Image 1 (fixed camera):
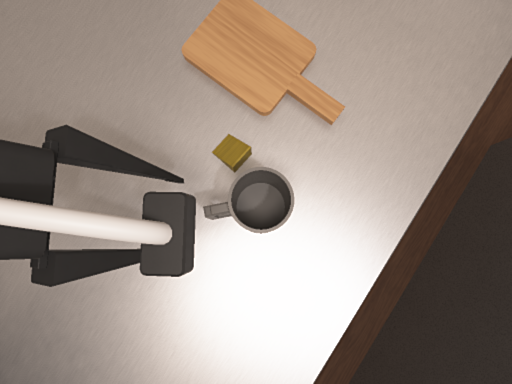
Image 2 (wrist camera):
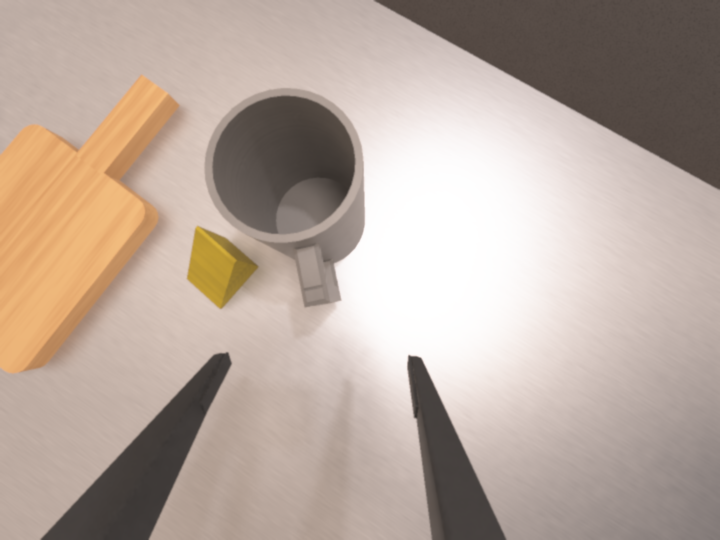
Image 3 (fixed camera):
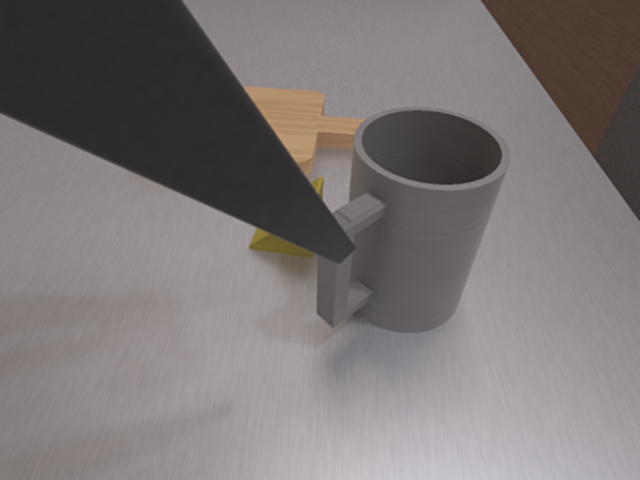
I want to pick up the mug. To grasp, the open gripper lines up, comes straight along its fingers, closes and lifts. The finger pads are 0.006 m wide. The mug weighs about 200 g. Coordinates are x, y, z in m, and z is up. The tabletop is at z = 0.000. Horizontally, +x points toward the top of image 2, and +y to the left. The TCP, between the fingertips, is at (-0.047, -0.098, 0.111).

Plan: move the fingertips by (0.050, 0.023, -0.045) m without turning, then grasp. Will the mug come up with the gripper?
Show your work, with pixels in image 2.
Open fingertips: (229, 243) and (350, 244)
Their height above the table: 0.065 m
Way in: clear.
The fingers overlap it by 0.024 m from their tips.
Width at the pads: 0.011 m
Once gripped, the pads press on it head-on.
Weight: about 200 g
Center of mass: (310, 212)
The pads can hold that.
Answer: Yes

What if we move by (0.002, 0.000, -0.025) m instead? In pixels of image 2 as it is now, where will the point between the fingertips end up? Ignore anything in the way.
(327, 343)

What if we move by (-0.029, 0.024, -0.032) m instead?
(276, 409)

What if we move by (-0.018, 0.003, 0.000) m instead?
(308, 411)

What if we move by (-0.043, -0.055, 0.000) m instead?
(479, 490)

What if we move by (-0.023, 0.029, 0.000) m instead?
(235, 426)

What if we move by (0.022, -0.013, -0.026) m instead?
(357, 297)

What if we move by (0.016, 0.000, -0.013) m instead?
(324, 311)

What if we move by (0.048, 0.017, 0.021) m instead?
(252, 209)
